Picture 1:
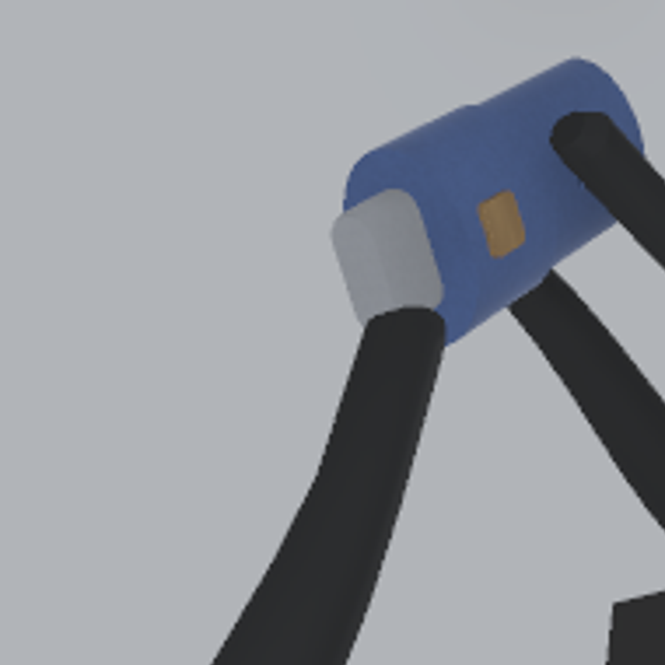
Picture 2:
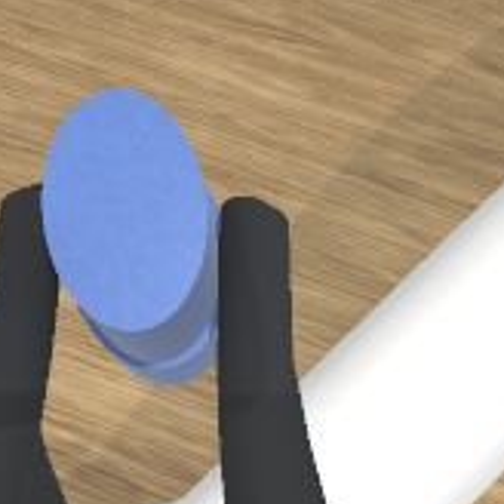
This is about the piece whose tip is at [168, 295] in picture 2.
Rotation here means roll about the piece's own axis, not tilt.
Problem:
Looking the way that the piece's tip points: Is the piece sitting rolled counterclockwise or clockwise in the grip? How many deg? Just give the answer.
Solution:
Counterclockwise, 10 deg
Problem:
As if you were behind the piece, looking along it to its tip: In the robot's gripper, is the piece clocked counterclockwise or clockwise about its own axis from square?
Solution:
Counterclockwise
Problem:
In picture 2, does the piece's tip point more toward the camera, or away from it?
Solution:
Away
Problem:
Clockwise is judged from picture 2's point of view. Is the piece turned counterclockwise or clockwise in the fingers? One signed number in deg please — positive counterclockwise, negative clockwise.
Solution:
10
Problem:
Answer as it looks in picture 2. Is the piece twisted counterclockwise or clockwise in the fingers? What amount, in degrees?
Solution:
Counterclockwise, 10 deg
